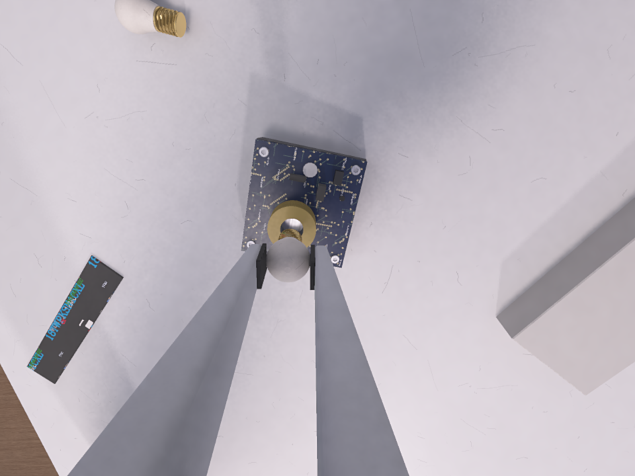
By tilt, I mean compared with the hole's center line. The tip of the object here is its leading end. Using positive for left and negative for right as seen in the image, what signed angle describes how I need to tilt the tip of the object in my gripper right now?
-2°
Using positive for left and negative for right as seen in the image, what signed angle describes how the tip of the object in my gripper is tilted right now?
2°
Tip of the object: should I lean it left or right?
Right.
